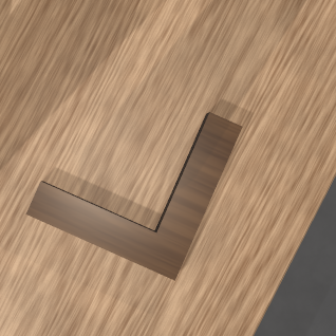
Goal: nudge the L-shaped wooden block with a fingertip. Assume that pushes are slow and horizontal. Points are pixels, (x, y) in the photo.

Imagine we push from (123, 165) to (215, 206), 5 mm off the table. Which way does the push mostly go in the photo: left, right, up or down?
right

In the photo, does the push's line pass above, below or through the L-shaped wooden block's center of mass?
Above it

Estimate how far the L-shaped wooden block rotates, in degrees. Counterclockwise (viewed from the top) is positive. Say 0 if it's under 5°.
-17
